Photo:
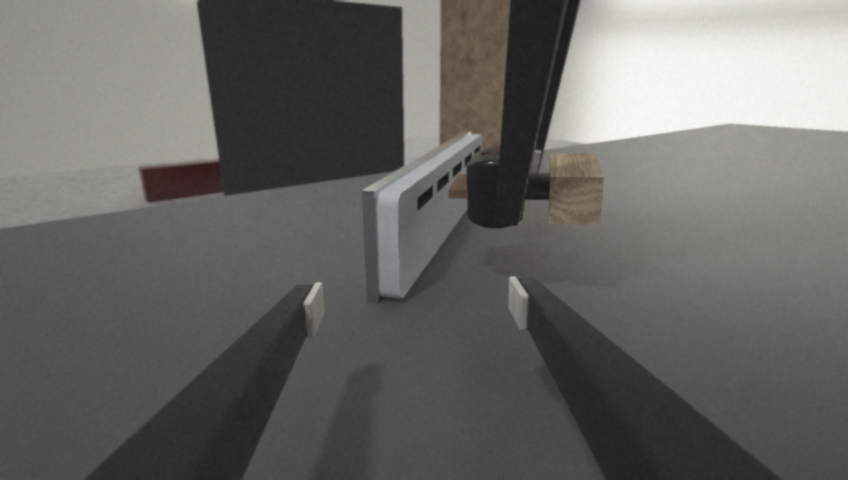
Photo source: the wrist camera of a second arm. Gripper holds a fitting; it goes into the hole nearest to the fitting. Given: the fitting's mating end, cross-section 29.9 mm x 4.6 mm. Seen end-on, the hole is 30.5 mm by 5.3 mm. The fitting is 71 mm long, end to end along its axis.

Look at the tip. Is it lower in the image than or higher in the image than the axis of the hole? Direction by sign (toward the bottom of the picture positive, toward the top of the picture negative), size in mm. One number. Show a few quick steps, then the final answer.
Tip at [453, 185], hole at [425, 197]
Gap along the axis ≈ 16.8 mm
Pushed straight in, it lands at [422, 183]
Its miss has a component of 13.6 px toward the top of the picture
Scale that way ≈ 1.85 px/mm
Offset = 13.6 / 1.85 = 7.4 mm
So: -7.4

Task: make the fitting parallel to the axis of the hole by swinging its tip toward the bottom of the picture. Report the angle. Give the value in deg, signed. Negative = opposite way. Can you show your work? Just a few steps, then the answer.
Tip at [453, 185]
50 mm back along its center line: [552, 185]
If it were straight, that would be at [551, 191]
The difference has a component of 5.5 px toward the top of the picture
At about 2.02 px/mm, that's 5.5 / 2.02 = 2.7 mm
Its rear end leans asin(2.7 / 50) = 3° that way, so its tip points toward the bottom of the picture
So: -3

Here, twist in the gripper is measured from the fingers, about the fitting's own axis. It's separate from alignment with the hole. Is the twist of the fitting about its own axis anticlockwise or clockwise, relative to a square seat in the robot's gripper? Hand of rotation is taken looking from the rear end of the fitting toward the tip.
Clockwise

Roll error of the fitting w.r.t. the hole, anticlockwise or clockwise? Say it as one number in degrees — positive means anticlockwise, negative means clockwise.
+4

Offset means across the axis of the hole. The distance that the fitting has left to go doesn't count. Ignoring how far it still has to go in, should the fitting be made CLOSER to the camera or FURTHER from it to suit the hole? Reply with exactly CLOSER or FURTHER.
FURTHER
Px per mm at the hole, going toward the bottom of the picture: 1.8
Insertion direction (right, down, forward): [-0.96, -0.09, 0.25]
